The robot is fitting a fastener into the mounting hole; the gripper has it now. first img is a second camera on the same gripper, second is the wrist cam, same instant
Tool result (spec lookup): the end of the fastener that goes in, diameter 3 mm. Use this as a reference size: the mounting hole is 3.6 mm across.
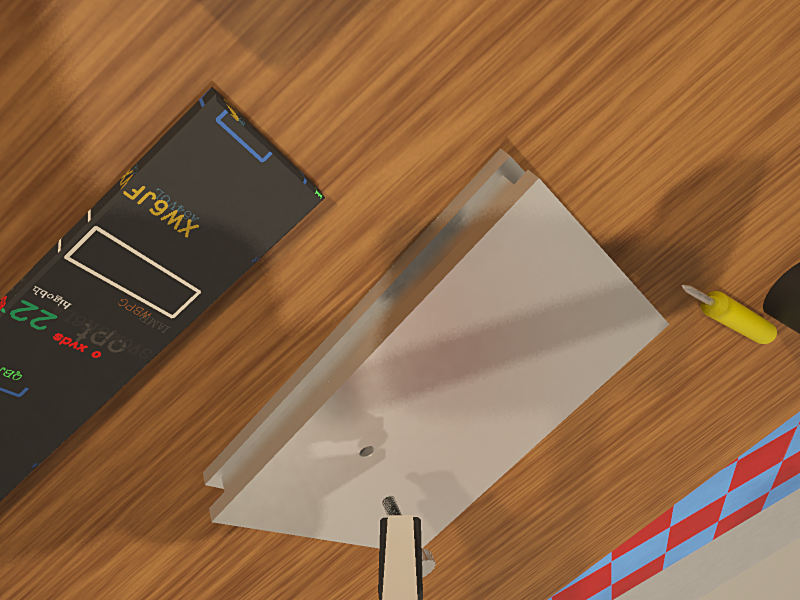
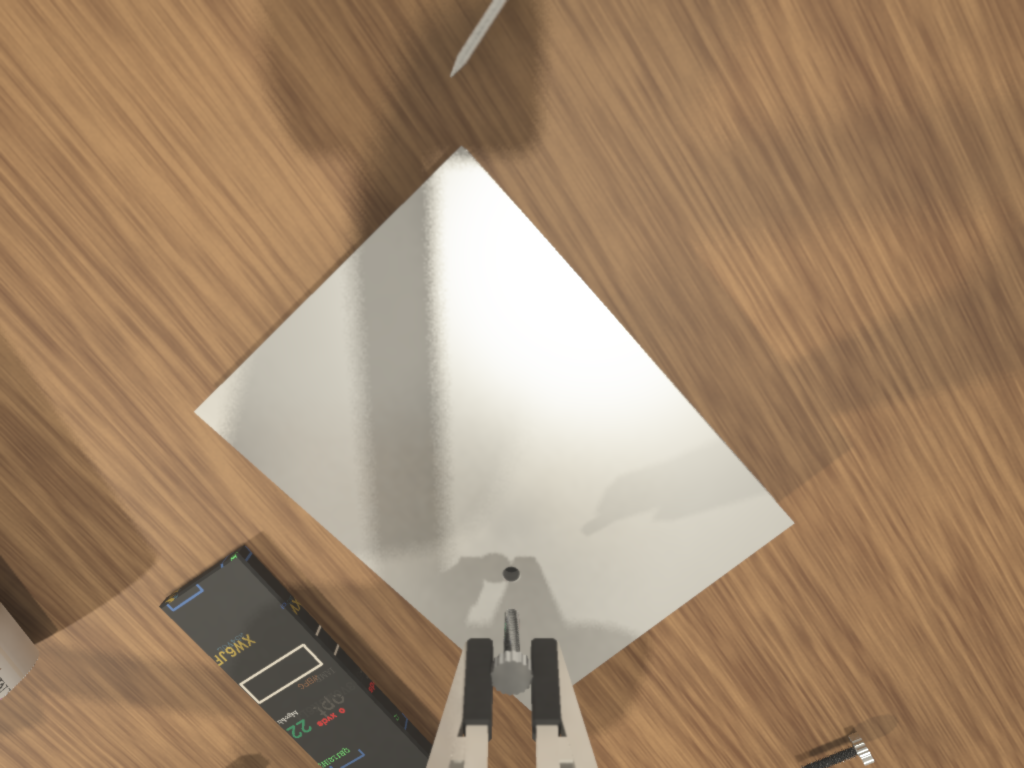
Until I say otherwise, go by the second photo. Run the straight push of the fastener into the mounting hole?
Yes. It's lined up and straight, so slide it straight in.

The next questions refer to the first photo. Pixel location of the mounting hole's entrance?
(367, 452)

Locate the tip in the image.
(387, 499)

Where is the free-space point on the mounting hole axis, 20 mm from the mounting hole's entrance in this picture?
(400, 526)

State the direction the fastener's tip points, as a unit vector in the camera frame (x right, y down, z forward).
[-0.38, -0.59, 0.71]

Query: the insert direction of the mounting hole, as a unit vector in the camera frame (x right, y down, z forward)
[-0.39, -0.59, 0.71]

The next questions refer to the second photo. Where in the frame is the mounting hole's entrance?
(511, 574)

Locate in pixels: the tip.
(511, 614)

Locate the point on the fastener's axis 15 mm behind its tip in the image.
(511, 670)

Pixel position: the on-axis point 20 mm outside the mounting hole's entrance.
(511, 637)

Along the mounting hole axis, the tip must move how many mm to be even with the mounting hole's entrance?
13 mm

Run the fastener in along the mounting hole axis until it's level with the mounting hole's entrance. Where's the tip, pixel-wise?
(511, 575)

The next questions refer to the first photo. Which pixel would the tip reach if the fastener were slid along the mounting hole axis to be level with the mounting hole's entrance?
(366, 452)
